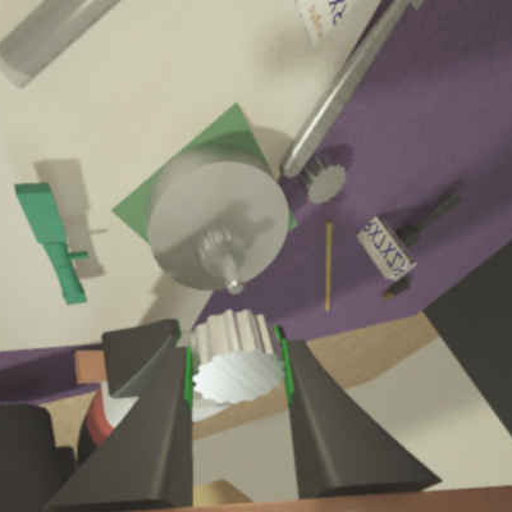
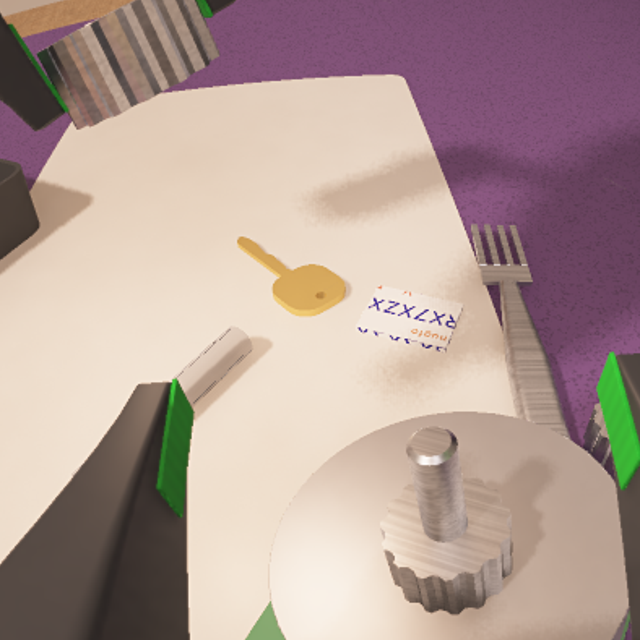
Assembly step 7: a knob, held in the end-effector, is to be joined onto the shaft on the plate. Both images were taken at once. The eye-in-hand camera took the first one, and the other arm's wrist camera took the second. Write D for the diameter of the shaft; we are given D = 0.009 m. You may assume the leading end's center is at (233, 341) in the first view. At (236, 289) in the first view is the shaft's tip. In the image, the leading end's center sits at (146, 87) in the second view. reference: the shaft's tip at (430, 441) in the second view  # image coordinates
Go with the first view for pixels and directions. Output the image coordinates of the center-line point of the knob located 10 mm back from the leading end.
(238, 367)
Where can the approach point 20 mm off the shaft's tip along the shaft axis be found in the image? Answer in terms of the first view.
(247, 317)
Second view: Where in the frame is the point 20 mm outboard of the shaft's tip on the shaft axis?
(415, 351)
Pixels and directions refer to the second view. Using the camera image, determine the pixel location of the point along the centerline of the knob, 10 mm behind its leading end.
(120, 34)
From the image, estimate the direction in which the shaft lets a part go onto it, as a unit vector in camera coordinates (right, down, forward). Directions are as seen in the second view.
[0.14, 0.72, 0.68]
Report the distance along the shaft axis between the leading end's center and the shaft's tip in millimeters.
61.3 mm
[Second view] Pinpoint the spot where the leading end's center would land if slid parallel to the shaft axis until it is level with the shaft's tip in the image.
(248, 371)
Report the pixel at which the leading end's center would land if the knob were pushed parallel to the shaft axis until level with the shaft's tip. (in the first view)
(193, 224)
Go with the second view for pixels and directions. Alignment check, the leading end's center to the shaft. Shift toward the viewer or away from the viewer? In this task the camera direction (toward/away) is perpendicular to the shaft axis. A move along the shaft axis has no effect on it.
Toward
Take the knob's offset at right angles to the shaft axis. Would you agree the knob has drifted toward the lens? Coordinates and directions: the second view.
No
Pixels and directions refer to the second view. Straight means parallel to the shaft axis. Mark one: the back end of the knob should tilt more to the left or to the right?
right
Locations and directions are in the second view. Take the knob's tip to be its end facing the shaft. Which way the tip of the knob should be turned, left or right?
It should be turned to the left.
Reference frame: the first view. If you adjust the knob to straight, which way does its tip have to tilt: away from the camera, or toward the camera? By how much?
Toward the camera, 6.1 degrees
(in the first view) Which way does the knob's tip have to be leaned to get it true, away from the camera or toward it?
Toward
